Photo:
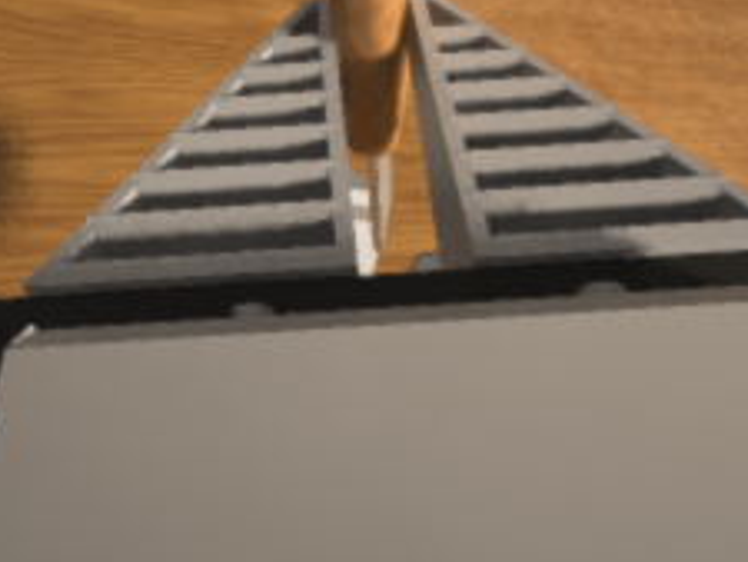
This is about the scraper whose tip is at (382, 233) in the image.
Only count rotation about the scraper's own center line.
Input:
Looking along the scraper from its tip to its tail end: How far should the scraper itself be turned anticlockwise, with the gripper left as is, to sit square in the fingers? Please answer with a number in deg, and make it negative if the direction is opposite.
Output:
-17
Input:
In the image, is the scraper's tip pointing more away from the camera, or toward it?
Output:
away
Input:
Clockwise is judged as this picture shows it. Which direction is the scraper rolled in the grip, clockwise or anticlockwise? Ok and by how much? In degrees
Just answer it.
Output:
17° clockwise
